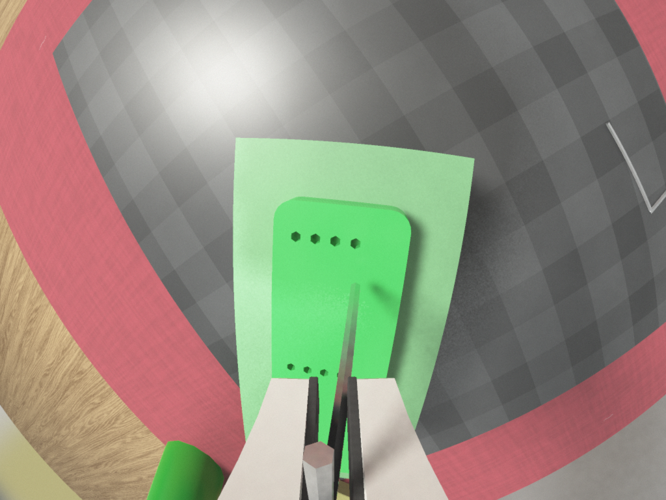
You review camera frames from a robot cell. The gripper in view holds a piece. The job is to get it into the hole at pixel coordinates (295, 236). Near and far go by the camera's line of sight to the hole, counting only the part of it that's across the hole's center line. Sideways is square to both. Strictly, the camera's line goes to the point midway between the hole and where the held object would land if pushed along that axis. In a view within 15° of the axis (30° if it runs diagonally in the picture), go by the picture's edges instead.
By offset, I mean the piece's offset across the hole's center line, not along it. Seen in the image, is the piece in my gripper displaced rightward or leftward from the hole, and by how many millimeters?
Rightward, 22.8 mm
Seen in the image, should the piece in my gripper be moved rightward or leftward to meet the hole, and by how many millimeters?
Leftward, 22.8 mm
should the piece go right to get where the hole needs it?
no
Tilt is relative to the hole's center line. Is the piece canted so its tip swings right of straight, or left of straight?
Left
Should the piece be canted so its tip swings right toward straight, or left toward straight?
Right
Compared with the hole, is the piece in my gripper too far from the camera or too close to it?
It's too far from the camera.
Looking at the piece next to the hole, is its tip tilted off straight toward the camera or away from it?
Its tip is tilted off toward the camera.
